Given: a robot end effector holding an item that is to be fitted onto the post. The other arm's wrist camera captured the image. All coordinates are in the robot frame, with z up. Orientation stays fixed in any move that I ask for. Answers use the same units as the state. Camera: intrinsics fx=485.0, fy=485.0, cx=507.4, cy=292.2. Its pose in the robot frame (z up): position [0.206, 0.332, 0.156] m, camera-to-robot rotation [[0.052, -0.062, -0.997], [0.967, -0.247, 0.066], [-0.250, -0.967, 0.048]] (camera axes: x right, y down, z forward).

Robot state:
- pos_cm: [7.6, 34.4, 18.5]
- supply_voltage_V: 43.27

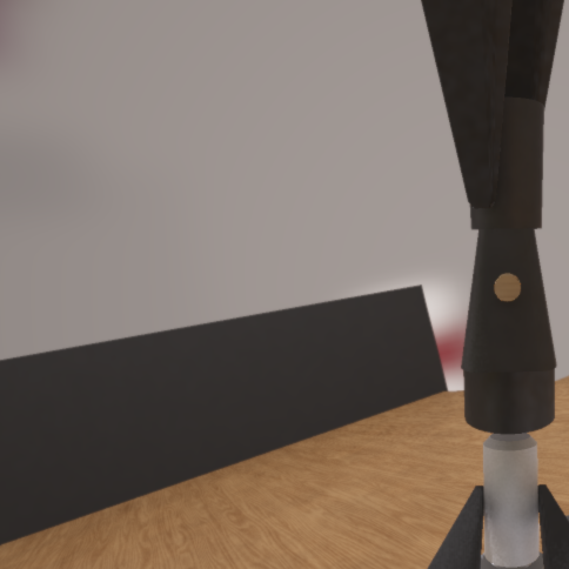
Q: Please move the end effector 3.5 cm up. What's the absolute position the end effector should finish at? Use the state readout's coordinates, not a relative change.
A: [7.6, 34.4, 22.0]
